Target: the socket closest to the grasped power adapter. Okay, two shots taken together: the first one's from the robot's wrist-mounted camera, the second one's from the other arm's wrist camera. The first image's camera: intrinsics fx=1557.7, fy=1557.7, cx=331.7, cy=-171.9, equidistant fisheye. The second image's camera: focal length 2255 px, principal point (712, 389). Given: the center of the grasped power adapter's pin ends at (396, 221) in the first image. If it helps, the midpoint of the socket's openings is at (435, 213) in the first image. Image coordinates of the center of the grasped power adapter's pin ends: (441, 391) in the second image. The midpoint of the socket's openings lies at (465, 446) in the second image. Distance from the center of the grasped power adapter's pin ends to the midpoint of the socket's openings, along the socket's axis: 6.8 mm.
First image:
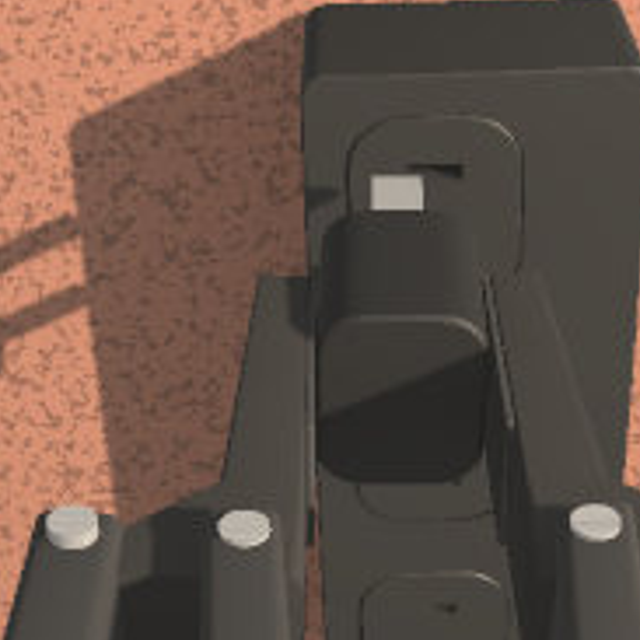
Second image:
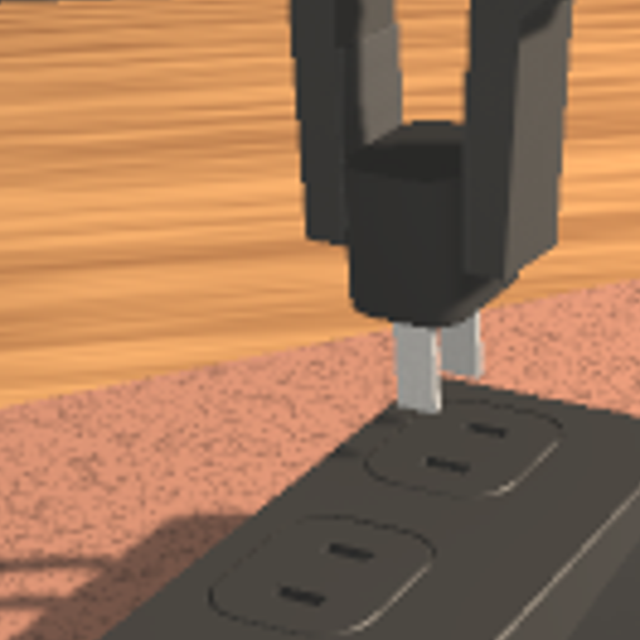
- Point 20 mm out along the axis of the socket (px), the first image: (443, 294)
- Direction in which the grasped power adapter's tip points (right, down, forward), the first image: [0.02, -0.30, 0.95]
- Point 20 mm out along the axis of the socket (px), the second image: (462, 324)
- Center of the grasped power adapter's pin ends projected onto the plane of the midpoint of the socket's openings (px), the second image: (442, 432)
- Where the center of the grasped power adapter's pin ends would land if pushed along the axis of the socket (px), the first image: (394, 196)
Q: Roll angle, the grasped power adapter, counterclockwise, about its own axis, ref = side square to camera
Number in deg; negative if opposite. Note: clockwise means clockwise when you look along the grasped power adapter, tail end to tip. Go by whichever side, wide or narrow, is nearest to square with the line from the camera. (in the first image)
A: -2.4
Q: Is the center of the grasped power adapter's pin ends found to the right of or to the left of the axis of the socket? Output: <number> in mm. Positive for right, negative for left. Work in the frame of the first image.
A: -5.2
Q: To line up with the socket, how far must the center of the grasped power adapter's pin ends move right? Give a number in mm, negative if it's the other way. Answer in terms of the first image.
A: 5.2
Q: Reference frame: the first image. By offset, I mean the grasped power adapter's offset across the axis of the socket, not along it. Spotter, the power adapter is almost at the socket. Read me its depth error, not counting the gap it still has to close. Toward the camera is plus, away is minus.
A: +3.2 mm
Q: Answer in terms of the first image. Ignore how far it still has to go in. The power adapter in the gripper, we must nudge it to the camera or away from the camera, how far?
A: Away from the camera, 3.2 mm.
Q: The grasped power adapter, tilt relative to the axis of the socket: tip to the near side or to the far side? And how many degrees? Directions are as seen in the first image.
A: Near side, 1.4°
